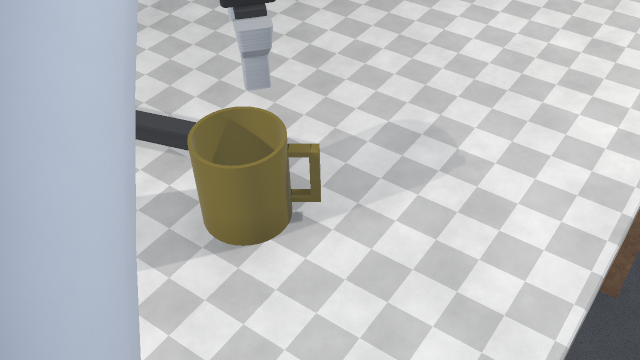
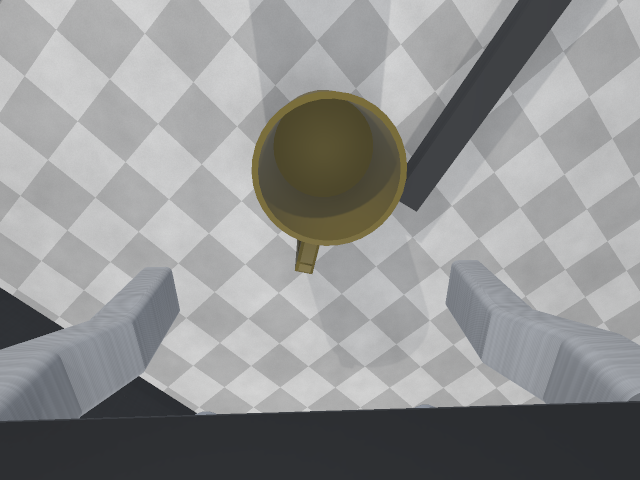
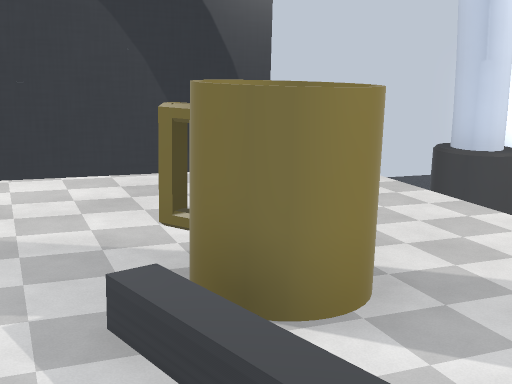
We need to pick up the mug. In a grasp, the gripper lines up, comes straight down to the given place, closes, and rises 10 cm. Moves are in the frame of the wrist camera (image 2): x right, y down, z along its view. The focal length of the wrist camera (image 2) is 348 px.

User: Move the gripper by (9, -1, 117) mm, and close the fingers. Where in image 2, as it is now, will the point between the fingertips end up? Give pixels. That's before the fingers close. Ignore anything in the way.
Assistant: (329, 261)

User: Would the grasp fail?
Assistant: No

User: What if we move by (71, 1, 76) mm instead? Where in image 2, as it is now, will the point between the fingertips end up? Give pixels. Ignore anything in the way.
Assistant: (443, 269)

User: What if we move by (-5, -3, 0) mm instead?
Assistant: (299, 278)

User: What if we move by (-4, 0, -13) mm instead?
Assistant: (298, 293)
